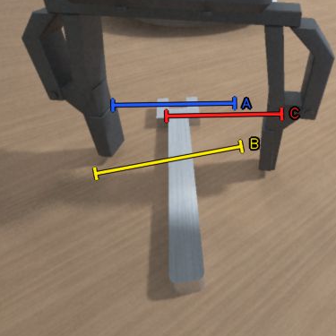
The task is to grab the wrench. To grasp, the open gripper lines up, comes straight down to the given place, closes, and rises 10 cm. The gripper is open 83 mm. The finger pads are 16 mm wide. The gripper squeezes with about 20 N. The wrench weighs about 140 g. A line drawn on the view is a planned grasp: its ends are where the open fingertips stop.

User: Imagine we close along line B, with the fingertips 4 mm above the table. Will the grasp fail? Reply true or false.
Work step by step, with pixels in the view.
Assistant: Open fingertips: (95, 173) and (241, 146)
Way in: clear.
The fingers overlap it by 3 mm from their tips.
Width at the pads: 15 mm
Once gripped, the pads press on it head-on.
Weight: about 140 g
Center of mass: (180, 156), 2 mm horizontally from the middle of where it's gripped
The pads can hold that.
Answer: false
